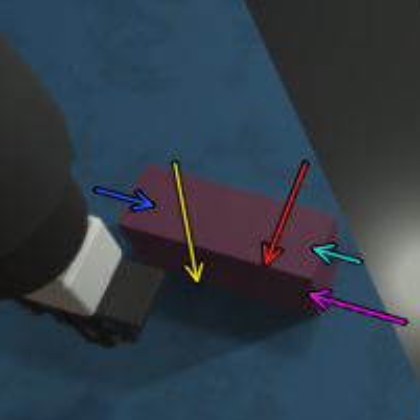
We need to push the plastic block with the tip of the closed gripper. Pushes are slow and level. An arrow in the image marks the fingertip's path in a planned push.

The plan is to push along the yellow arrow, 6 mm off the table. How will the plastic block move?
It slides, and turns counterclockwise by about 40° (seen from above).
